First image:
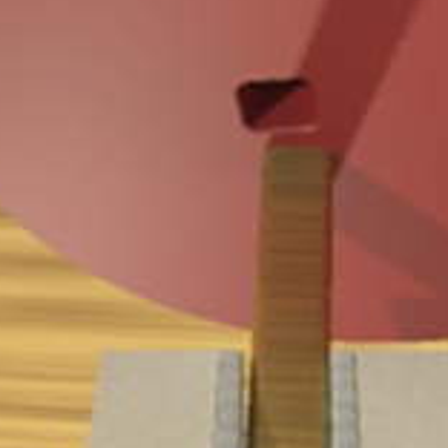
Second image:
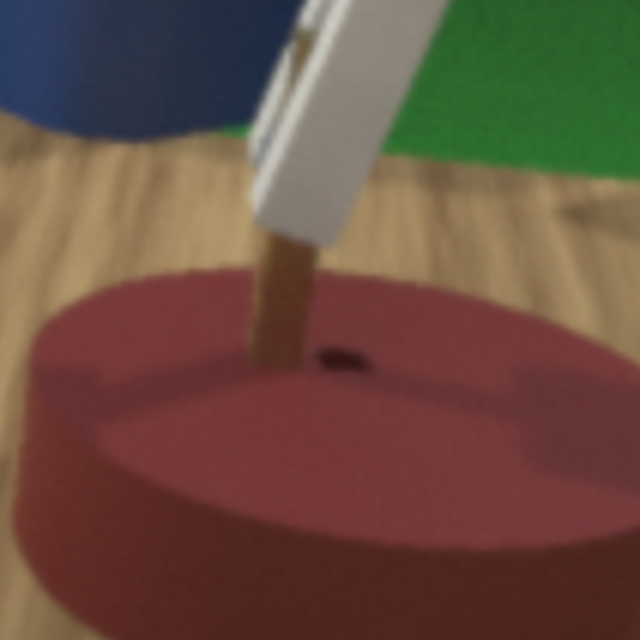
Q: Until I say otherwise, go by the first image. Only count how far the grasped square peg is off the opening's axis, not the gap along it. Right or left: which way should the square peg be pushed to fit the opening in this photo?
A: It should be pushed to the left.
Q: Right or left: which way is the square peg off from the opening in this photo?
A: It's off to the right.
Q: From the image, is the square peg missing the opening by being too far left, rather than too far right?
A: No
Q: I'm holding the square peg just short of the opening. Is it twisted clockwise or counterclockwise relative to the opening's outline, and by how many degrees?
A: Clockwise, 8 degrees.
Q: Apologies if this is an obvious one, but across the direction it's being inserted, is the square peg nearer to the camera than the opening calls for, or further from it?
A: further
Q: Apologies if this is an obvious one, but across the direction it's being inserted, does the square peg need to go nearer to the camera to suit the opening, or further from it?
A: nearer
